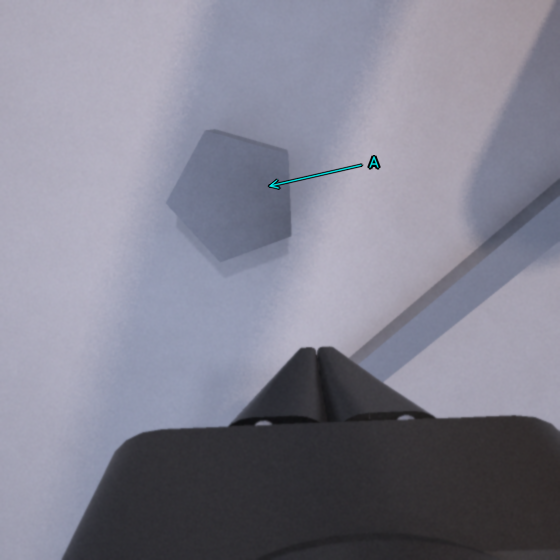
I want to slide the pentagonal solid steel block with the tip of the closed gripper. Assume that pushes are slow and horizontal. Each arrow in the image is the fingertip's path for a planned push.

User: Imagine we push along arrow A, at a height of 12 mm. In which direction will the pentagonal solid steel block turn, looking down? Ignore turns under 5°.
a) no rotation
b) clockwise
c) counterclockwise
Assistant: a
